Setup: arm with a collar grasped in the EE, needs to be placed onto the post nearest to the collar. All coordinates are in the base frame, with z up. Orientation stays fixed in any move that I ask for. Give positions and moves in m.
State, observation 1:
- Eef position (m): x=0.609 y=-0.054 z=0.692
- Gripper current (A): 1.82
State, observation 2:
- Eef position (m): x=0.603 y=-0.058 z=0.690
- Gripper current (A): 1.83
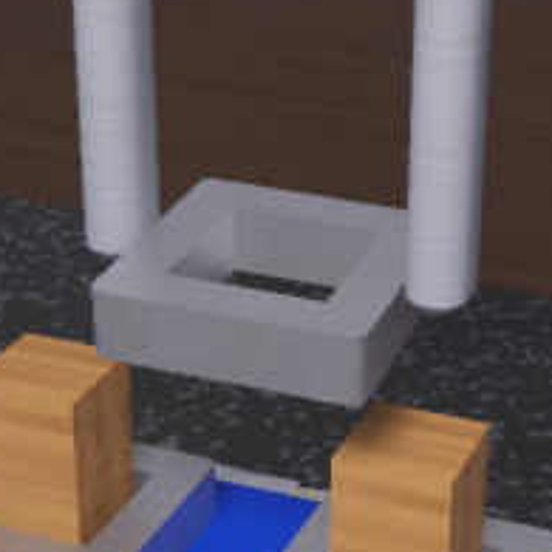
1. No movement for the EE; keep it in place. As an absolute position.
x=0.603 y=-0.058 z=0.690

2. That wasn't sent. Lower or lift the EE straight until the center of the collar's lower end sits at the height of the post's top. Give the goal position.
x=0.603 y=-0.058 z=0.670
